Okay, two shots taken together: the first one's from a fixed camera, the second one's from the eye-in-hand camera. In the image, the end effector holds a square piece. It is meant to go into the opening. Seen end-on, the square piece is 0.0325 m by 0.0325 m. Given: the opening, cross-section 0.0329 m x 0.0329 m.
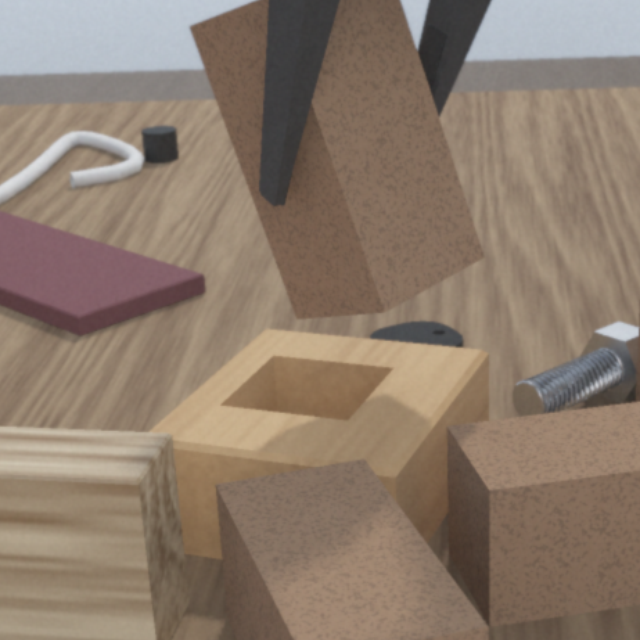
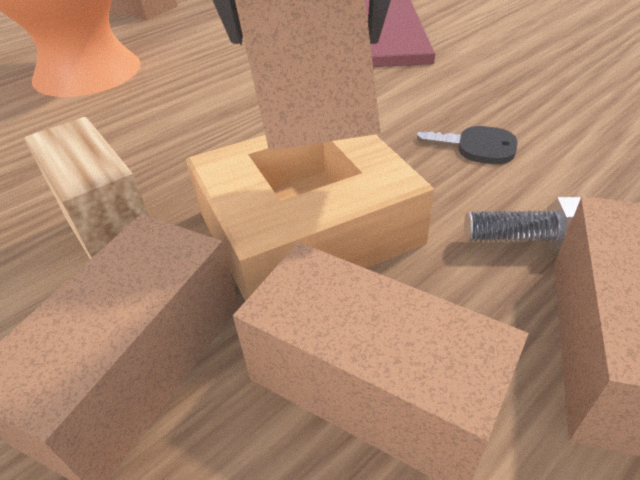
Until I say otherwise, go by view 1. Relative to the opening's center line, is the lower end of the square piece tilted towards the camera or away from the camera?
Towards

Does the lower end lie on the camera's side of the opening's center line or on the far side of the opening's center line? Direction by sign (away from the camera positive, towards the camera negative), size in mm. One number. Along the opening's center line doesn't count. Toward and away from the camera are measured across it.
-8.1

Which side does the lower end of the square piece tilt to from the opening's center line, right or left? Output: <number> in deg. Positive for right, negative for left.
17

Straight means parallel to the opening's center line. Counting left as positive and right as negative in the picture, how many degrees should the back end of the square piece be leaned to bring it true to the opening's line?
-17°

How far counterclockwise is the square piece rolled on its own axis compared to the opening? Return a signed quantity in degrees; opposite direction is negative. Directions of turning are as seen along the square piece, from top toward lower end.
-27

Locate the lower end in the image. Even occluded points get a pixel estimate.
(389, 288)

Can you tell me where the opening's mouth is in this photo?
(308, 386)

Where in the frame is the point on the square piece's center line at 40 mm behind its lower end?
(332, 123)

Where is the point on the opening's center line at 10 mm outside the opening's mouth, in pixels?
(306, 348)

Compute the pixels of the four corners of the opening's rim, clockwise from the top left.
(219, 405), (273, 355), (394, 367), (347, 420)

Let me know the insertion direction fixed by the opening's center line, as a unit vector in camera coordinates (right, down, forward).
[0.05, 0.90, 0.43]

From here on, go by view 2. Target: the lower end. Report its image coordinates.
(326, 127)

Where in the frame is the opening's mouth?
(303, 163)

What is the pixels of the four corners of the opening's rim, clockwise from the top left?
(247, 154), (323, 131), (362, 173), (280, 201)

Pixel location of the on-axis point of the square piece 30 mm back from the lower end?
(309, 25)

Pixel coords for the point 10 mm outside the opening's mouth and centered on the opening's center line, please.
(301, 140)

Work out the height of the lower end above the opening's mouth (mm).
27.0 mm

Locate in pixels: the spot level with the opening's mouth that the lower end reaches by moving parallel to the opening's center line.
(329, 194)

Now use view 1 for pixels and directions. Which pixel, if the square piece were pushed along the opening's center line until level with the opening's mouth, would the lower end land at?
(392, 395)

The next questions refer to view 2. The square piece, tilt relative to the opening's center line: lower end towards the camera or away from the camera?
Towards

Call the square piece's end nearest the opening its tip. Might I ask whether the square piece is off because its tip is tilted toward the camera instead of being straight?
Yes

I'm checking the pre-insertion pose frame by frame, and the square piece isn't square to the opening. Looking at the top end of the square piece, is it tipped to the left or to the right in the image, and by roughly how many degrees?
To the left, about 6°

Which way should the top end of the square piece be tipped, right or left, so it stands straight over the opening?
It should be tipped right.
